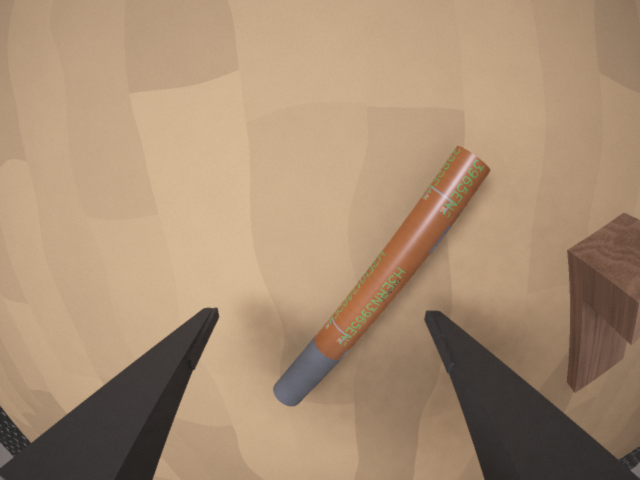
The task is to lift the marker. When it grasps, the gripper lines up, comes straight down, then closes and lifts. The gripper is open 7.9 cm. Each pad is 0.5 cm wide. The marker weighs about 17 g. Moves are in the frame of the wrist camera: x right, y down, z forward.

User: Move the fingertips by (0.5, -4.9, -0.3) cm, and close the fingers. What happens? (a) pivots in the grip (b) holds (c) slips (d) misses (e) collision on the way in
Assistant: e

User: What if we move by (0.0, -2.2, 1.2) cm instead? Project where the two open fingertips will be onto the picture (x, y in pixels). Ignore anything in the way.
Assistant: (226, 254) and (416, 256)
